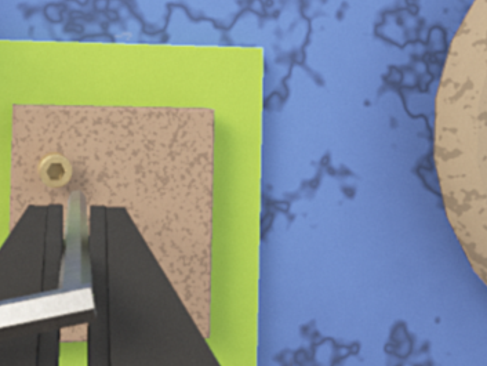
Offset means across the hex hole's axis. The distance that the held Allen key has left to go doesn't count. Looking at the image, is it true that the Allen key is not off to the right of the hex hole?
No

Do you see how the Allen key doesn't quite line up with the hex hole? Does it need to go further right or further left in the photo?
It needs to go further left.

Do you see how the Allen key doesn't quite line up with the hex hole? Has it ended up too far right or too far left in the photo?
It's ended up too far right.

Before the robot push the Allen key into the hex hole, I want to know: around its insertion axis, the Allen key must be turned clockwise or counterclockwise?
Clockwise

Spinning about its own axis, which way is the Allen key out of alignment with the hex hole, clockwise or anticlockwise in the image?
It's out anticlockwise.

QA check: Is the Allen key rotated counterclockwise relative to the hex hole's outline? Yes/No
Yes

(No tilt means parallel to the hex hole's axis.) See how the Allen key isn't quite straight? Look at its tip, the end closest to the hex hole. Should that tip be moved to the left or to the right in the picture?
Left

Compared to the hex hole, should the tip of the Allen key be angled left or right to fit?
Left.

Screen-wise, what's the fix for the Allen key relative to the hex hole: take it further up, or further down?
Take it further up on the screen.

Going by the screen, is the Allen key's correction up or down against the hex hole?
The correction is up on the screen.

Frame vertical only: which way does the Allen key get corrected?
Toward the top

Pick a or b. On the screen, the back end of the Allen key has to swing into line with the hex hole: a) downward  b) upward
a

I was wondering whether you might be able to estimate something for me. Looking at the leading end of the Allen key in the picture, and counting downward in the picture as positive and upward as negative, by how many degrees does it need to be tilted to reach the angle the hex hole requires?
-2°
